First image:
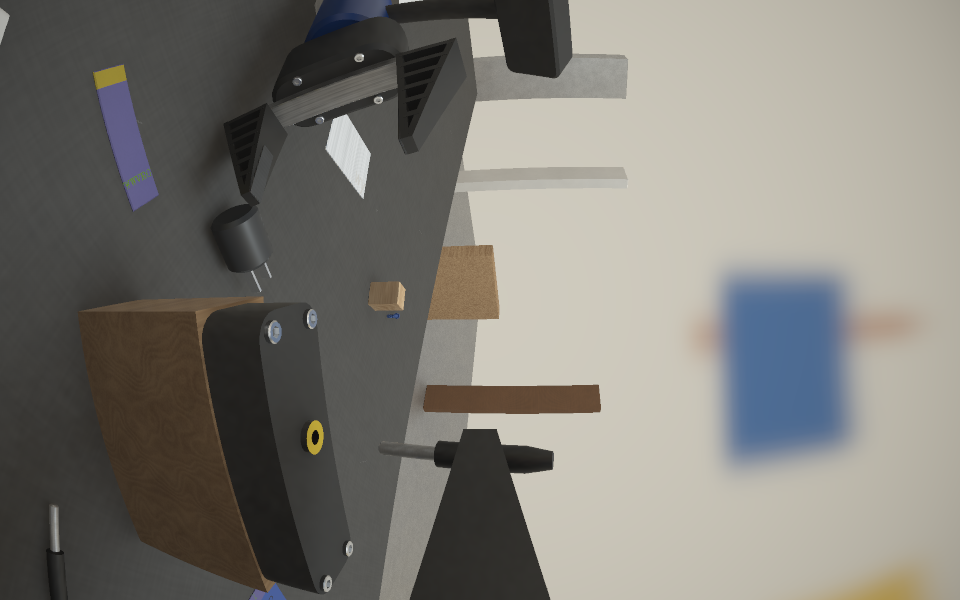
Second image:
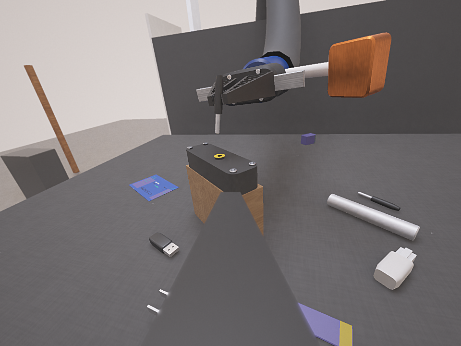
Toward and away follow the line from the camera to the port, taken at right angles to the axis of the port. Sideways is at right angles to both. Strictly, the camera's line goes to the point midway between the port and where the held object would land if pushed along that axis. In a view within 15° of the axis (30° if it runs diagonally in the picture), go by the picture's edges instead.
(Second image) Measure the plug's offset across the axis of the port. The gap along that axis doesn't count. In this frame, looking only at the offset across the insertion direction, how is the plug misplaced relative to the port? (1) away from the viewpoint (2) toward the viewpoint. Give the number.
1
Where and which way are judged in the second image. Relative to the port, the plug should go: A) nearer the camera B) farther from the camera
A
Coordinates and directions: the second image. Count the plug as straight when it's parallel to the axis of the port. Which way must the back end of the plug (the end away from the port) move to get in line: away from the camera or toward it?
Toward it
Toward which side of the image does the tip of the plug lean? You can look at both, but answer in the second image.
Left
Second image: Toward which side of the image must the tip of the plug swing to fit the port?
Right
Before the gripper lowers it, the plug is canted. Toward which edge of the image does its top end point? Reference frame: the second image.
Right
